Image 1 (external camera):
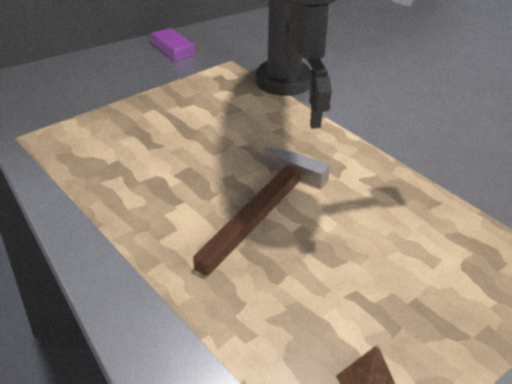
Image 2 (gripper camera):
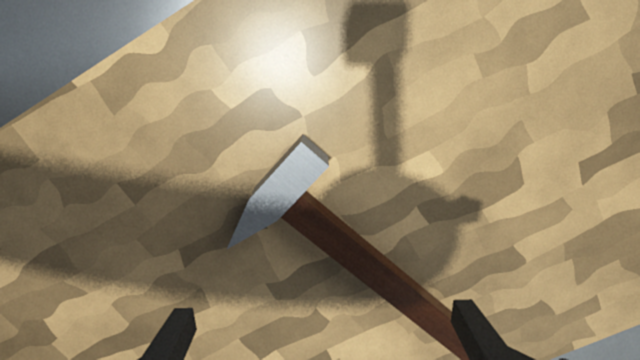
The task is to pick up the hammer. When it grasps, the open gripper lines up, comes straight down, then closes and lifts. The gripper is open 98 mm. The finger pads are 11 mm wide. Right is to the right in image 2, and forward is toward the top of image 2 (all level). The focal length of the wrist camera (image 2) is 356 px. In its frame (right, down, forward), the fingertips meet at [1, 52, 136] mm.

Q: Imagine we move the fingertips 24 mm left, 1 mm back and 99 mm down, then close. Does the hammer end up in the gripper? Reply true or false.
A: false

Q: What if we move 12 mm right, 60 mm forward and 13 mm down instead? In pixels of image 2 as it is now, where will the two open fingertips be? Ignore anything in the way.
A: [220, 158] and [493, 150]

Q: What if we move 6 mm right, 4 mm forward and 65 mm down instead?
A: [243, 229] and [421, 223]

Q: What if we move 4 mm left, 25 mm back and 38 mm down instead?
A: [216, 306] and [409, 300]

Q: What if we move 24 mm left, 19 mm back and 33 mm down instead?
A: [172, 303] and [374, 297]
